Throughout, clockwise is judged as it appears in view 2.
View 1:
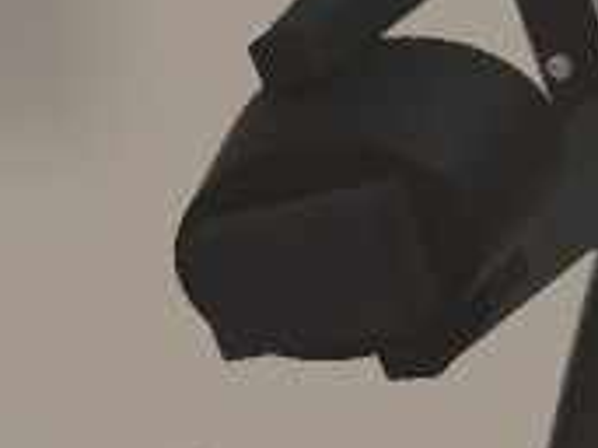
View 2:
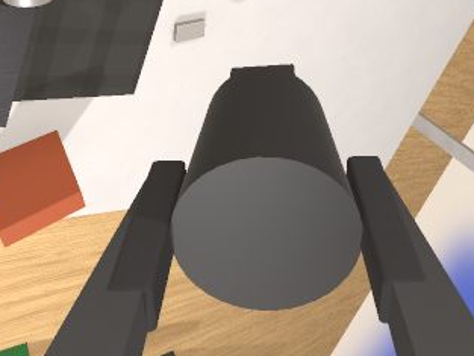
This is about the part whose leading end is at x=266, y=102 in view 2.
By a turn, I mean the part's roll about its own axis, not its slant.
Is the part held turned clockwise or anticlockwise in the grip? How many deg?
anticlockwise, 3 degrees
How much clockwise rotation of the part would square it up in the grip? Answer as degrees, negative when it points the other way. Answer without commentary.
3
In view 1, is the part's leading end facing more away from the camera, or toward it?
toward
